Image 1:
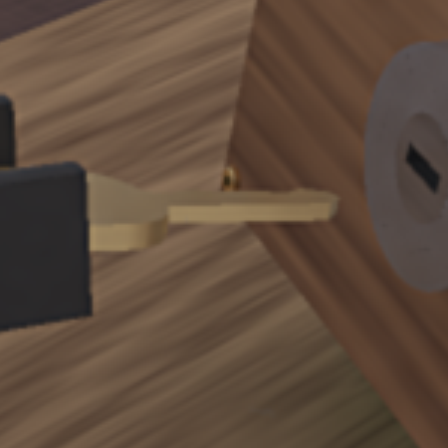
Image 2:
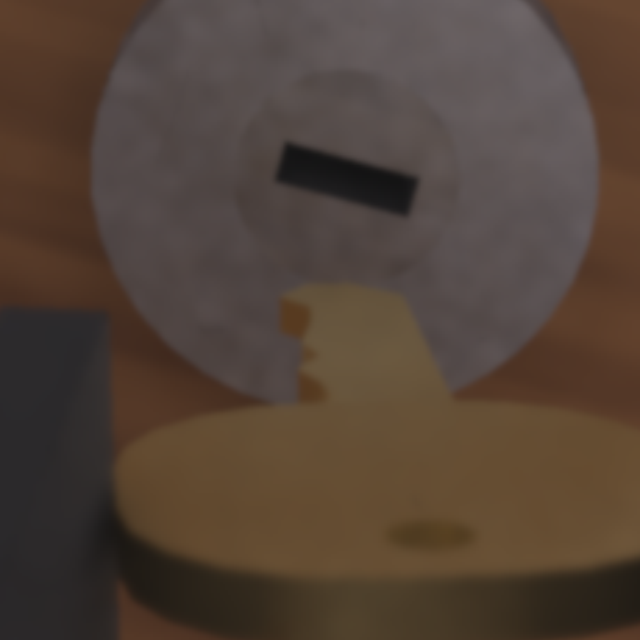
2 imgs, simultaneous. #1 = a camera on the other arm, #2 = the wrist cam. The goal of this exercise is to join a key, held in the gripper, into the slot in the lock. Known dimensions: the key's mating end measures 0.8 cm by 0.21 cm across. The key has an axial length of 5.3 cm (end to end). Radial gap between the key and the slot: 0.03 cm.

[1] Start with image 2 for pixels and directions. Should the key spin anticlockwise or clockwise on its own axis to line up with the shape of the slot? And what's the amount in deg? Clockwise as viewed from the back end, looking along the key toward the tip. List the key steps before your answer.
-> Across its tip, its midline runs from [307, 301] to [348, 300]
Matched to the slot, that would run from [308, 296] to [348, 305]
So it's rolled about 15° anticlockwise
Answer: Clockwise, 15°
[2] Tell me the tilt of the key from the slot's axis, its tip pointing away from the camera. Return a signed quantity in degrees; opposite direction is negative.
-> +6
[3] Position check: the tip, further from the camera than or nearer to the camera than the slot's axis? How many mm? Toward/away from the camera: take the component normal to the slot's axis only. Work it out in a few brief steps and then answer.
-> Image 2: tip at [328, 300], slot at [347, 179]
Image 1: tip at [332, 202], slot at [423, 168]
Let g be the gap along the axis, d the offset away from image 2's camera, and s the offset to the right in image 2
s ≈ -0.9 mm
In image 2 it looks 7.1 mm out along the axis: 0.29 g + 0.96 d + 0.01 s = 7.1
In image 1 it looks 11.4 mm out along the axis: 0.87 g + 0.15 d - 0.47 s = 11.4
Solving: g = 12.0 mm, d = 3.8 mm
Answer: Further, 3.8 mm
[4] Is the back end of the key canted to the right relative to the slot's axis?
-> Yes
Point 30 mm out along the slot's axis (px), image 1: [204, 186]
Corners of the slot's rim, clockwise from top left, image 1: [410, 142], [441, 176], [436, 195], [405, 161]
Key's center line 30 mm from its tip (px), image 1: [123, 206]
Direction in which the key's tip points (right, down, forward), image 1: [0.91, -0.07, 0.40]
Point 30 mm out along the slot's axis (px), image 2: [344, 347]
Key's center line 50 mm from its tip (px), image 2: [436, 588]
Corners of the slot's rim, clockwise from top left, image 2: [284, 140], [420, 177], [408, 217], [273, 181]
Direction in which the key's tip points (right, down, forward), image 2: [-0.20, -0.27, 0.94]
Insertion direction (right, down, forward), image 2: [-0.09, -0.36, 0.93]
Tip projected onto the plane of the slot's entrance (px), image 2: [330, 237]
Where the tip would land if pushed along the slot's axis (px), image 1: [416, 195]
